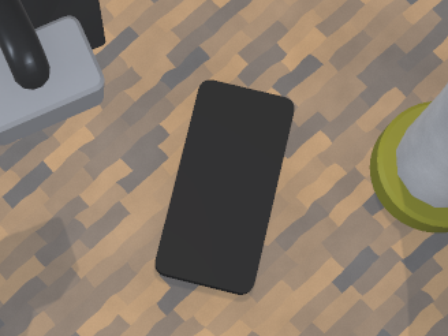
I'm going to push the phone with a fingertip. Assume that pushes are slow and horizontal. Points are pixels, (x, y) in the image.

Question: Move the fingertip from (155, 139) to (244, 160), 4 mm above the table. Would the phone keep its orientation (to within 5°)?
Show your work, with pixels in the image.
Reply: In the image, it goes mostly right.
The center of mass is at (225, 185).
The push's line passes above the center of mass.
Pushing right, above the center of mass, turns it clockwise.
Answer: No
